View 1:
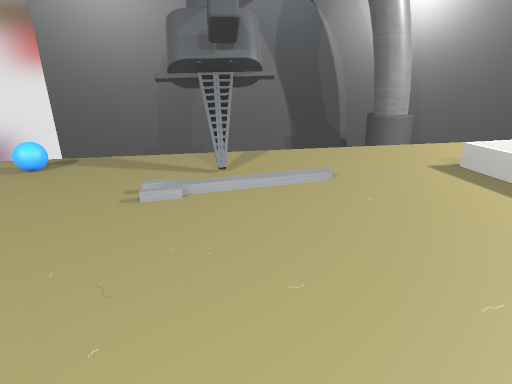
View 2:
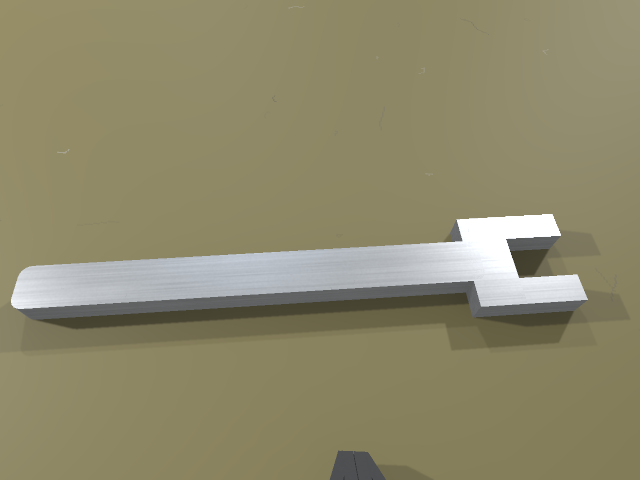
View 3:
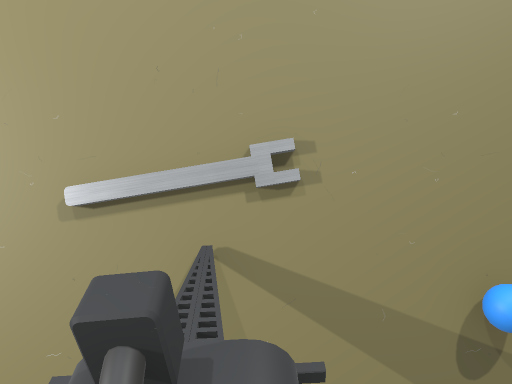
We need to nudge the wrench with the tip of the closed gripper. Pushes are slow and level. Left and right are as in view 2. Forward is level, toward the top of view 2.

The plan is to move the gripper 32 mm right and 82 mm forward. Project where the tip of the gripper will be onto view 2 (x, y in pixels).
(433, 209)

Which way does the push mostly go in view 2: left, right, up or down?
up

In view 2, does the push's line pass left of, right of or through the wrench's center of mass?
Right of it

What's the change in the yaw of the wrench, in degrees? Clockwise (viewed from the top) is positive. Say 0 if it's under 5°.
-19

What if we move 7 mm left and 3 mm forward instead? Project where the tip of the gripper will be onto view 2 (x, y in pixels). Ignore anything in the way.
(325, 451)
